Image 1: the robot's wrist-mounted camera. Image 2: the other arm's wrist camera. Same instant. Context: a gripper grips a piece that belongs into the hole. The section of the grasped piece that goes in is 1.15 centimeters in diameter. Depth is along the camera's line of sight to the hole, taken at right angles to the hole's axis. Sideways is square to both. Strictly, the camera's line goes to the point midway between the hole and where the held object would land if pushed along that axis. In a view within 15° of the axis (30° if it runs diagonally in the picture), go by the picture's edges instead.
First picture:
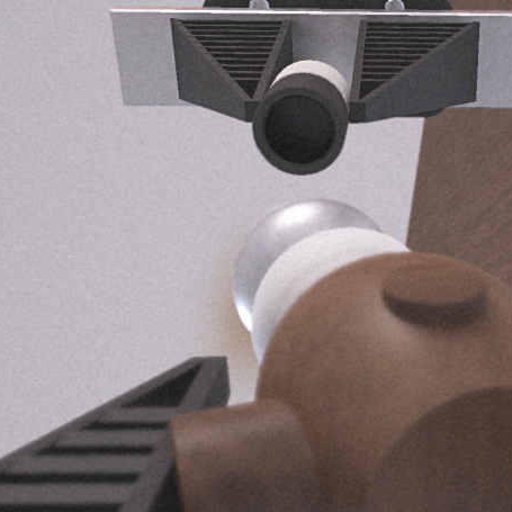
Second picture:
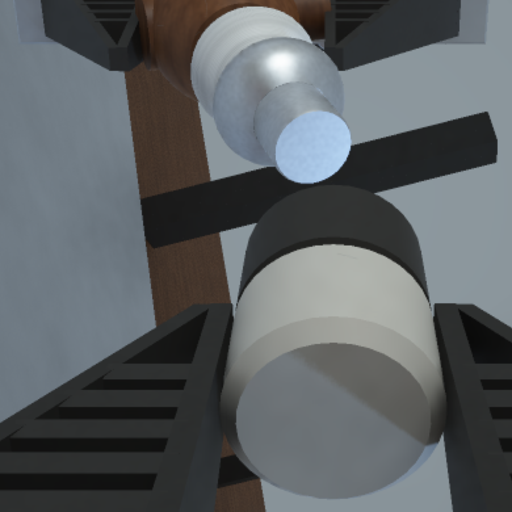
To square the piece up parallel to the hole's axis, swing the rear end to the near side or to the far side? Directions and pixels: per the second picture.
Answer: far side
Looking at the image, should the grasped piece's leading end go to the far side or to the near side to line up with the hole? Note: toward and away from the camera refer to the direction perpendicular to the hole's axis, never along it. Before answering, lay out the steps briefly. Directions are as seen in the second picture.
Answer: The second picture: leading end at [313, 147], hole at [333, 263]
The first picture: leading end at [287, 241], hole at [298, 131]
Let g be the gap along the axis, d the offset away from the second picture's camera, and s the offset to the right in the second picture
s ≈ -2.6 mm
In the second picture it looks 15.7 mm out along the axis: 0.49 g - 0.87 d - 0.02 s = 15.7
In the first picture it looks 14.7 mm out along the axis: 0.29 g + 0.86 d + 0.42 s = 14.7
Solving: g = 40.4 mm, d = 4.8 mm
Final answer: near side
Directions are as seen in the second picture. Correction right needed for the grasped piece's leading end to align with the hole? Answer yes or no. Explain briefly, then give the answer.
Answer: Leading end at [313, 147], hole at [333, 263]
Gap along the axis ≈ 39.9 mm
Pushed straight in, it lands at [306, 303]
Its miss has a component of 26.4 px left
Scale that way ≈ 10.25 px/mm
Offset = 26.4 / 10.25 = 2.6 mm
Final answer: yes
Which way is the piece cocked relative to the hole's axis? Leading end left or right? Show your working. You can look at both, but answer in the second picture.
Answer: Leading end at [313, 147]
50 mm back along its center line: [222, 27]
If it were straight, that would be at [318, 43]
The difference has a component of 95.5 px left
At about 5.49 px/mm, that's 95.5 / 5.49 = 17.4 mm
Its rear end leans asin(17.4 / 50) = 20° that way, so its leading end points right
Final answer: right
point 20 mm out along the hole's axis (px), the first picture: [284, 166]
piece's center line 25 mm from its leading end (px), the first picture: [337, 307]
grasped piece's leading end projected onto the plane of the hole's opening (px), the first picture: [314, 156]
